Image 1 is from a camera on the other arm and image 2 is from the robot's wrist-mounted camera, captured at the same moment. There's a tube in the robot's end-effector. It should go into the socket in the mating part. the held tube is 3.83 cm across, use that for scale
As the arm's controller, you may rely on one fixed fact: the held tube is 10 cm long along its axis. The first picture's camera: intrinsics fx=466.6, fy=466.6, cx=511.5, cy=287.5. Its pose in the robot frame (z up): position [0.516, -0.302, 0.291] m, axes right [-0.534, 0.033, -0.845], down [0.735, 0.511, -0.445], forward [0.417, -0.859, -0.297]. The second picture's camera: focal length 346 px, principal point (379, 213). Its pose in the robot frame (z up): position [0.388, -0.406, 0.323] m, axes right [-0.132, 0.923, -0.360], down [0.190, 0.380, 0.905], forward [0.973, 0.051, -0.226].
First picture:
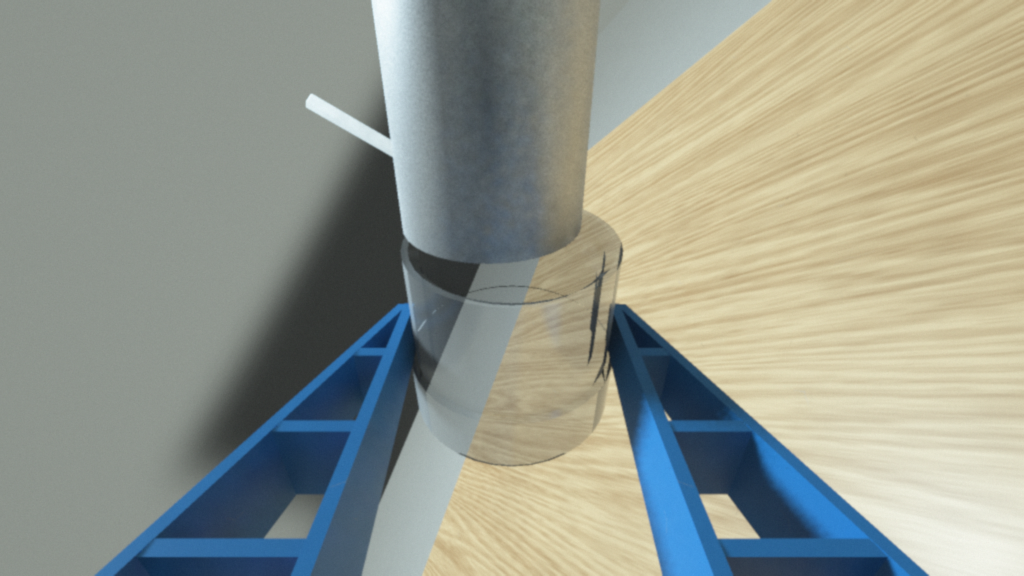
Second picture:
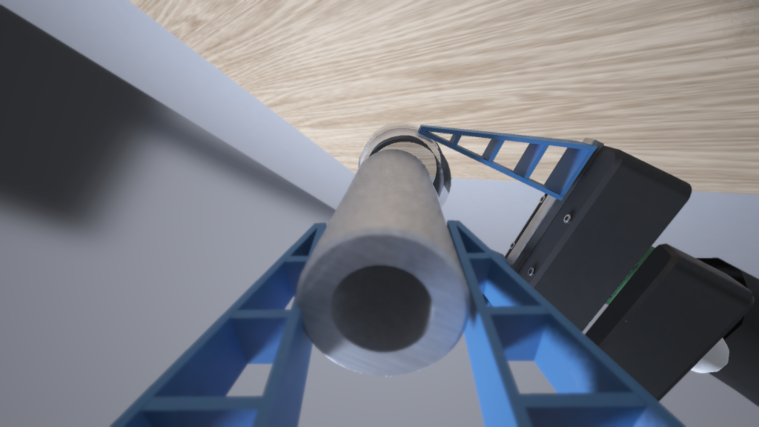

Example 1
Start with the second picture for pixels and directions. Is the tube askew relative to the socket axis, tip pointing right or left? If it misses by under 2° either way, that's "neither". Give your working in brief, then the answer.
Tip at (392, 188)
50 mm back along its center line: (389, 225)
If it were straight, that would be at (395, 228)
The difference has a component of 6.1 px left
At about 2.82 px/mm, that's 6.1 / 2.82 = 2.2 mm
Its back end leans asin(2.2 / 50) = 3° that way, so its tip points right
Final answer: Right

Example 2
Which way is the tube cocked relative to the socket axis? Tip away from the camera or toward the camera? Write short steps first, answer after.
Tip at (392, 188)
50 mm back along its center line: (389, 225)
If it were straight, that would be at (395, 228)
The difference has a component of 3.6 px toward the camera
At about 2.6 px/mm, that's 3.6 / 2.6 = 1.4 mm
Its back end leans asin(1.4 / 50) = 2° that way, so its tip points away from the camera
Final answer: Away

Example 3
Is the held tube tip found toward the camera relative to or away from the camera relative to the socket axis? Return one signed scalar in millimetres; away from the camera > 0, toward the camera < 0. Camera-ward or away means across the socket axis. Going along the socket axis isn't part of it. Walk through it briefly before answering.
The second picture: tip at (392, 188), socket at (404, 182)
The first picture: tip at (492, 220), socket at (511, 241)
Let g be the gap along the axis, d the offset away from the second picture's camera, and s the offset to the right in the second picture
s ≈ -6.1 mm
In the second picture it looks 1.4 mm out along the axis: 0.28 g + 0.96 d + 0.06 s = 1.4
In the first picture it looks 4.4 mm out along the axis: 0.87 g - 0.27 d - 0.41 s = 4.4
Solving: g = 2.5 mm, d = 1.1 mm
Final answer: +1.1
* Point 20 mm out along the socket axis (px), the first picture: (511, 148)
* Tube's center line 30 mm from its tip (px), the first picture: (488, 69)
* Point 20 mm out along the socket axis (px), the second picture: (406, 195)
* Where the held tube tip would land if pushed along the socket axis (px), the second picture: (392, 186)
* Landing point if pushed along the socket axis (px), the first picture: (492, 231)
